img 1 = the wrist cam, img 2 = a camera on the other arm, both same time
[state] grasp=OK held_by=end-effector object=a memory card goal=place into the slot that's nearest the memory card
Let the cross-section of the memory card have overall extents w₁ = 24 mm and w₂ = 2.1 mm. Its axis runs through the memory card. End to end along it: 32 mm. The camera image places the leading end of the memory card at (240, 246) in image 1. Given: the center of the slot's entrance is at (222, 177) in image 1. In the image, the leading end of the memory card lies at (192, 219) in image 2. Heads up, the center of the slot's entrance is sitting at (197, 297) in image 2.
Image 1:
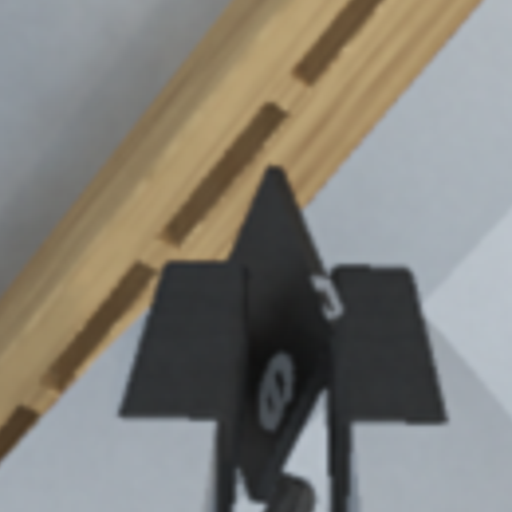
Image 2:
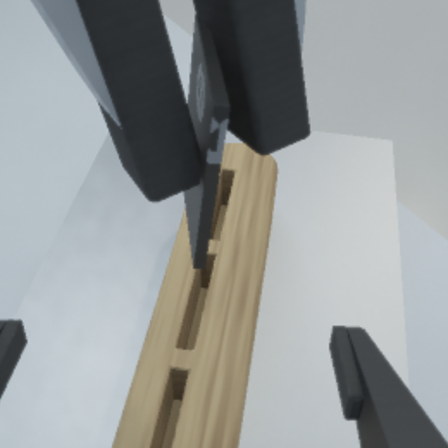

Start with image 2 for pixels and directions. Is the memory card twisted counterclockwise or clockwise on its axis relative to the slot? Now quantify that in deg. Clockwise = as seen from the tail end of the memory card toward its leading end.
Counterclockwise, 17 degrees
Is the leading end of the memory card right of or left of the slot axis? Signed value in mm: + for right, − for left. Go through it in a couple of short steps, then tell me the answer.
Leading end at (192, 219), slot at (197, 297)
Gap along the axis ≈ 20.7 mm
Pushed straight in, it lands at (195, 290)
Its miss has a component of 1.6 px left
Scale that way ≈ 4.78 px/mm
Offset = 1.6 / 4.78 = 0.3 mm
Answer: -0.3
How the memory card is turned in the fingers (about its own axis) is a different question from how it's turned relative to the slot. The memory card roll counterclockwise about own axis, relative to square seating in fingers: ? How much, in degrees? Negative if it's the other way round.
-20
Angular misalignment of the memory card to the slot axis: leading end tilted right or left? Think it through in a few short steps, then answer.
Leading end at (192, 219)
30 mm back along its center line: (209, 68)
If it were straight, that would be at (186, 65)
The difference has a component of 23.4 px right
At about 7.13 px/mm, that's 23.4 / 7.13 = 3.3 mm
Its tail end leans asin(3.3 / 30) = 6° that way, so its leading end points left
Answer: Left
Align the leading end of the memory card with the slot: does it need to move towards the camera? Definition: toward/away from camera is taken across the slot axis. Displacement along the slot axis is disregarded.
Yes
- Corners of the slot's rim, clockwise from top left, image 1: (268, 100), (290, 115), (178, 250), (156, 238)
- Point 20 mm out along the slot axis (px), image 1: (235, 256)
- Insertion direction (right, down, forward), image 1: [-0.19, -0.55, 0.81]
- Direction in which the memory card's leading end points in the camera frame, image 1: [-0.28, -0.59, 0.76]
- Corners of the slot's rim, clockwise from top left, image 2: (200, 252), (216, 254), (193, 350), (175, 347)
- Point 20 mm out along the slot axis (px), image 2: (194, 229)
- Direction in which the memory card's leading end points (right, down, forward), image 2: [-0.17, 0.64, 0.75]
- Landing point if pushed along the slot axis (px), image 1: (225, 164)
